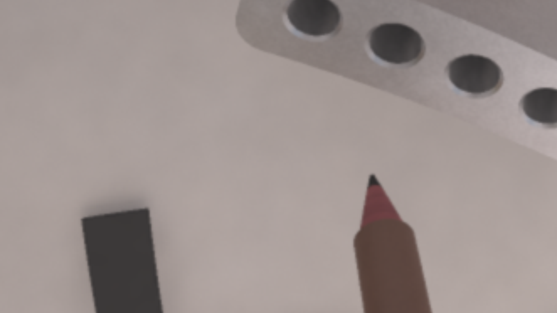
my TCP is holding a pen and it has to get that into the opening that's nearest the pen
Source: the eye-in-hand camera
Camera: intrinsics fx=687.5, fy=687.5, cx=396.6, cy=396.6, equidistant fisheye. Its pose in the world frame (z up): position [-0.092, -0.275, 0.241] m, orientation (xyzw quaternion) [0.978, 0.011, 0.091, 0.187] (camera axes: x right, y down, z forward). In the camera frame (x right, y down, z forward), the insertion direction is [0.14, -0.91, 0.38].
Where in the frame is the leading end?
[372, 176]
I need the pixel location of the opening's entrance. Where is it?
[394, 46]
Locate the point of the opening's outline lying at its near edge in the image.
[399, 26]
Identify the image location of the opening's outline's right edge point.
[420, 52]
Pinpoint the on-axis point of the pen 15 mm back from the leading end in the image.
[384, 241]
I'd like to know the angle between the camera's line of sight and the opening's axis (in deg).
39
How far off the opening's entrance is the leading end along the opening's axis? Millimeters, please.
29.4 mm
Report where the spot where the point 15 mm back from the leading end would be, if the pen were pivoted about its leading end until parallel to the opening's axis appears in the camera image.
[357, 247]
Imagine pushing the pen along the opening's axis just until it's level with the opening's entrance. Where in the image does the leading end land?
[396, 66]
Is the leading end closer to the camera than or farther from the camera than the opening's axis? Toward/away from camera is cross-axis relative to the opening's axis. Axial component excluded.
Farther
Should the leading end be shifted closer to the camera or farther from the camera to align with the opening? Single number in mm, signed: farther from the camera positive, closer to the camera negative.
-5.1
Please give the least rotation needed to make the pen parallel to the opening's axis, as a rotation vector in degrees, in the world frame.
[8, -12, -10]
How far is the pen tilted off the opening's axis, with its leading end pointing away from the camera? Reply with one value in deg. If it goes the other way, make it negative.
+9
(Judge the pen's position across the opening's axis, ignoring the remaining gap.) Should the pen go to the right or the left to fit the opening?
It should go to the left.
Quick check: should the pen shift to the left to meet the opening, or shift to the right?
It should shift to the left.
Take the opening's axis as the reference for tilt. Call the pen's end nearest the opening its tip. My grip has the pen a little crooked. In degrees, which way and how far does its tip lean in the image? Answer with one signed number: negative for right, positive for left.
15°
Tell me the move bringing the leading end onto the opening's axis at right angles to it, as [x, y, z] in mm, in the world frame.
[-1.1, 3.6, 3.6]
